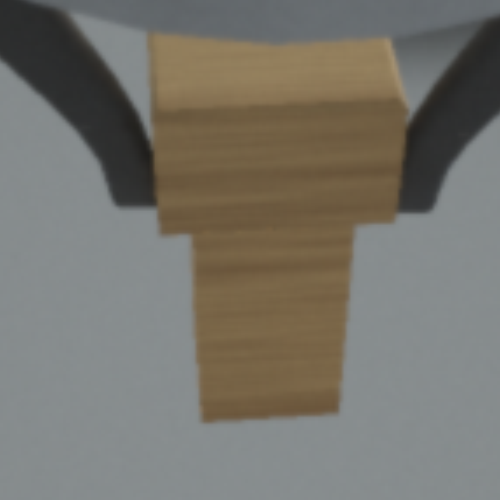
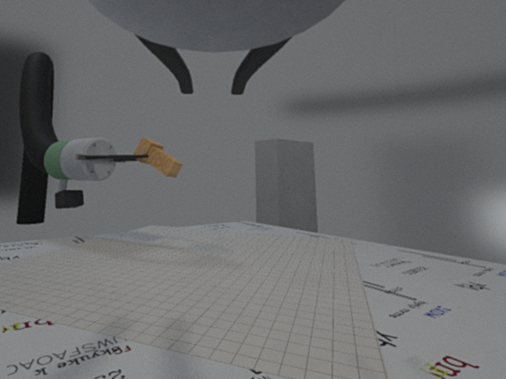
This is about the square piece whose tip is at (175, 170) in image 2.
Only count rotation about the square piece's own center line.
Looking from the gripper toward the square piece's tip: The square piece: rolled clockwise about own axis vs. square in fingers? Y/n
no
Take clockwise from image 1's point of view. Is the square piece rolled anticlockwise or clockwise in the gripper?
anticlockwise
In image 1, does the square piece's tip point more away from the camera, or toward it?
away
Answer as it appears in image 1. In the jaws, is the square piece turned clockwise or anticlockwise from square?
anticlockwise
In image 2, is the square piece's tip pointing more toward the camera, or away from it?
toward
